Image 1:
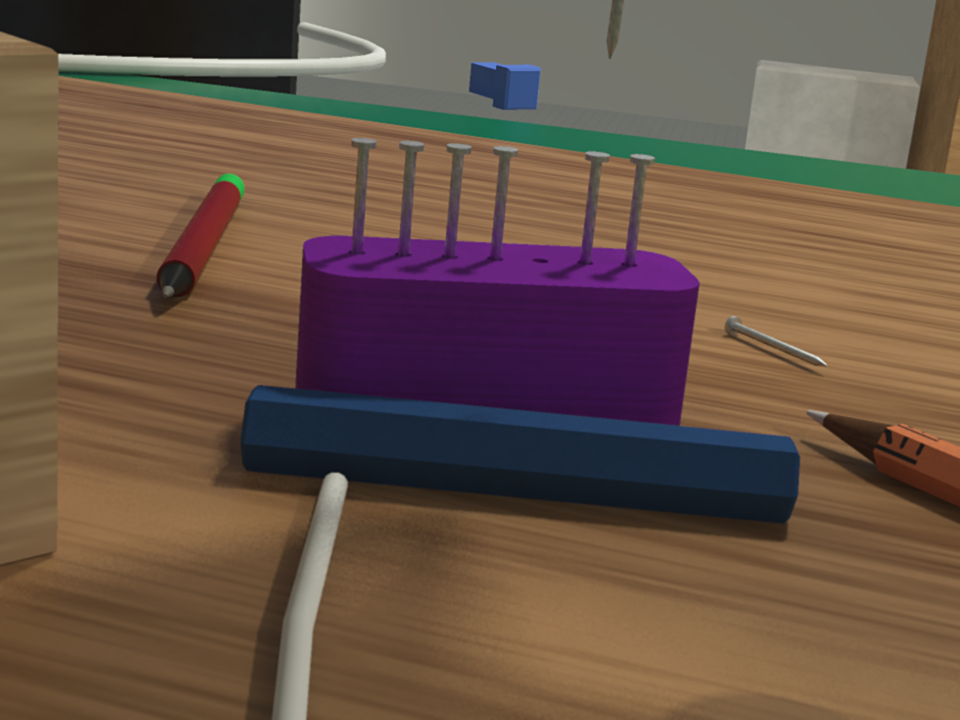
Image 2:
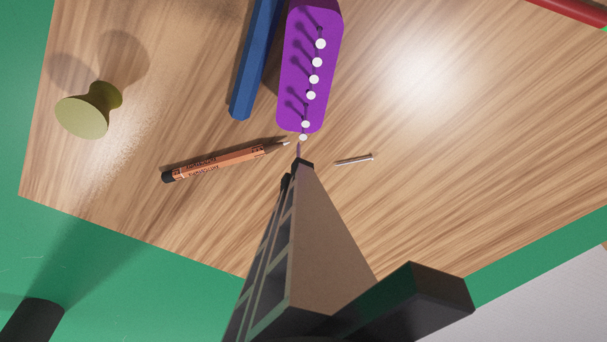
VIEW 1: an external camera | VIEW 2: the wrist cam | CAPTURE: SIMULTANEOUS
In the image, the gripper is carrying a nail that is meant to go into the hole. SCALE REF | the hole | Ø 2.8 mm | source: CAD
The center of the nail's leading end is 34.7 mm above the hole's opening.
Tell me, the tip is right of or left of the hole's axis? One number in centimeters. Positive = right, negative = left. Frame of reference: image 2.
-0.40
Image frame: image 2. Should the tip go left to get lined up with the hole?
No
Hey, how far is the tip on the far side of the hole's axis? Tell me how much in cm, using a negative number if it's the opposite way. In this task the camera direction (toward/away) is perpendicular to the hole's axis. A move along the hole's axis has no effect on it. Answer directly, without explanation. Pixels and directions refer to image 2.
0.67
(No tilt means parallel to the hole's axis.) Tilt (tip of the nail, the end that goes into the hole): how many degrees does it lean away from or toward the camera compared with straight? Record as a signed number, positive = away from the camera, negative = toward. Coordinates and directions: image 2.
-2.1°
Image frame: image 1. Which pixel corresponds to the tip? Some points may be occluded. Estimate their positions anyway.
(609, 59)
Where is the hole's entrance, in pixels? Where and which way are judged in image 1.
(540, 260)
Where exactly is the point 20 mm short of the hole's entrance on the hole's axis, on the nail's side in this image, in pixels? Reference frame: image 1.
(552, 143)
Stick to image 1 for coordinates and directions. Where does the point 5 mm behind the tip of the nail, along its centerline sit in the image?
(614, 27)
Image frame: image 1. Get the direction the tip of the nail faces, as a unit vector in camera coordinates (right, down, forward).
[-0.12, 0.95, 0.29]
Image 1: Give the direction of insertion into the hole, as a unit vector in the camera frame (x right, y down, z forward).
[-0.09, 0.94, 0.32]
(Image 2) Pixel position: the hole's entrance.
(308, 91)
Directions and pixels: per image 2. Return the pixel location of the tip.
(298, 141)
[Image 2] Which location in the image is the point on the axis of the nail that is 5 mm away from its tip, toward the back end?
(298, 148)
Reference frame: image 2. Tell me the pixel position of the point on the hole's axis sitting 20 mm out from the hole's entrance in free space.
(308, 111)
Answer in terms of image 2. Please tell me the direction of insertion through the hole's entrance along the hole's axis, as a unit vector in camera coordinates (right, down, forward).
[0.01, -0.65, 0.76]
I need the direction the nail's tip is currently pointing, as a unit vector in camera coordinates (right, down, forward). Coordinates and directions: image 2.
[0.00, -0.68, 0.73]
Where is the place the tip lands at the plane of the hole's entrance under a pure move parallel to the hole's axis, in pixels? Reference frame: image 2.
(300, 103)
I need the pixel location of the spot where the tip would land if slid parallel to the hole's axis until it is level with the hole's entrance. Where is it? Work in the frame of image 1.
(585, 267)
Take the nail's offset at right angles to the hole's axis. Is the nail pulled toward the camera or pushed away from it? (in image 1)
pulled
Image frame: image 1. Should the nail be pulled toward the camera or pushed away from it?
pushed
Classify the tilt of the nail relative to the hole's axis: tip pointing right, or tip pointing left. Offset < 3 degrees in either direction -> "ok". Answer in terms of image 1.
ok
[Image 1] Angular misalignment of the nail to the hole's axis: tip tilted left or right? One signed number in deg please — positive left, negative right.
1.7
